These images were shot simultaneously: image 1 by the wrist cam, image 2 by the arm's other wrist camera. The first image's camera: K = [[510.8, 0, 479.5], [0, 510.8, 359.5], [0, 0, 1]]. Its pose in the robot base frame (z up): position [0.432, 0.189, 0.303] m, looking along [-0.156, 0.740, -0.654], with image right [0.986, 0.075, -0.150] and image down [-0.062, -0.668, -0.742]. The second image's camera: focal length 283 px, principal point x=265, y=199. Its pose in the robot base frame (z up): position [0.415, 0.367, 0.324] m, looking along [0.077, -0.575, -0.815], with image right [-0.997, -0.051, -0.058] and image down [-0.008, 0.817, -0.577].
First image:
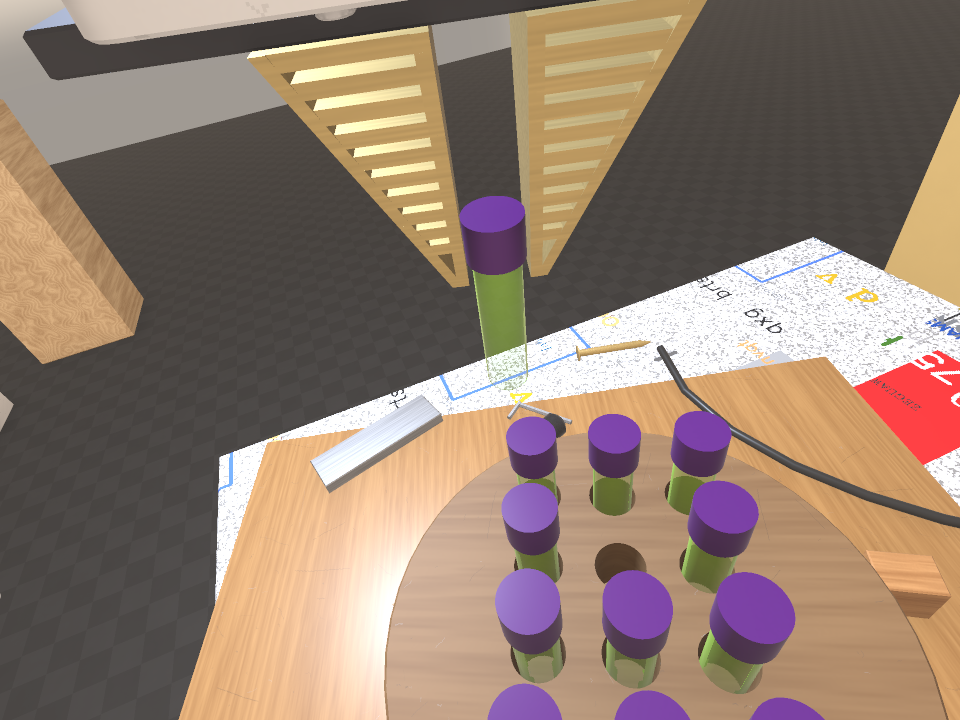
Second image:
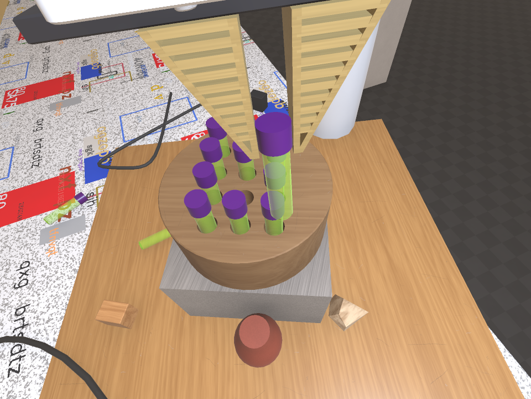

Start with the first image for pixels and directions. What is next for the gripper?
Tilt the held tube's upper end 3° left and 6° to the far side, pivoting on its bottom. Move the held tube 26.3 mm right and 36.1 mm to the near side. Then push it straight in.
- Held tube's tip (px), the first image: x=508, y=376
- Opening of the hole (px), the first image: x=620, y=566
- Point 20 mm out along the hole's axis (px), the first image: x=622, y=526
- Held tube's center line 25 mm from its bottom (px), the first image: x=501, y=309
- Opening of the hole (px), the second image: x=244, y=197
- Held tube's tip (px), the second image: x=281, y=212
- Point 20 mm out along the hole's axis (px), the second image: x=240, y=179
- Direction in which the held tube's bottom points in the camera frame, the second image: [0.10, 0.66, 0.74]
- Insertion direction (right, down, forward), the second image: [0.06, 0.58, 0.81]
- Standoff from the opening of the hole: 37.9 mm
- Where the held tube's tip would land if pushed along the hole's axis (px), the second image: x=282, y=246
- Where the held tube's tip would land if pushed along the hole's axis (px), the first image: x=521, y=460

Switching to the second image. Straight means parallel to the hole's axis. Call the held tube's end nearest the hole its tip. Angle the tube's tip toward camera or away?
away

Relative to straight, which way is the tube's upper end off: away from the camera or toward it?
Its upper end is off away from the camera.
